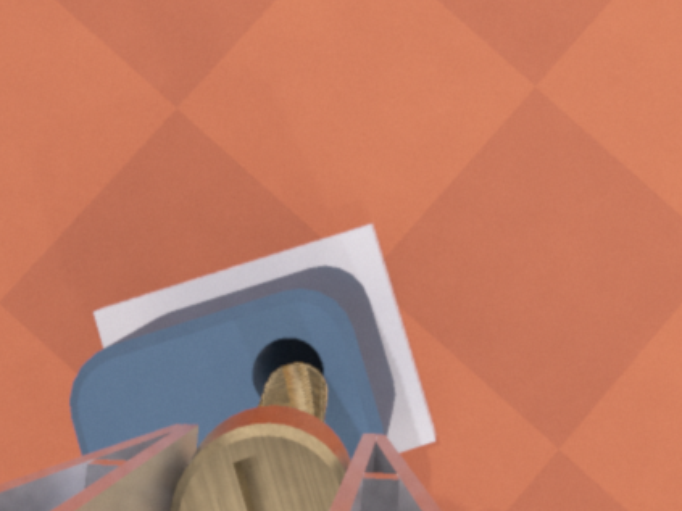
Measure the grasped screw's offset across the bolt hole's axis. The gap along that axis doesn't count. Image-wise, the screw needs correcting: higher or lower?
Higher
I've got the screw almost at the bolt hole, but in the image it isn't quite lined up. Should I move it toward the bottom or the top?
top
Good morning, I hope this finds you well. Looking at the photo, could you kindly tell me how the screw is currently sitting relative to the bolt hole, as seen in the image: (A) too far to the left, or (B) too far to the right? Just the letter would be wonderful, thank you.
B
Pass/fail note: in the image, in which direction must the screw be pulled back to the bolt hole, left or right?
Left
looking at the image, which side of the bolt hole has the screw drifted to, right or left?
right
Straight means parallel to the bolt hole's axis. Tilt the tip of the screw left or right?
Right
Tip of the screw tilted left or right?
Left
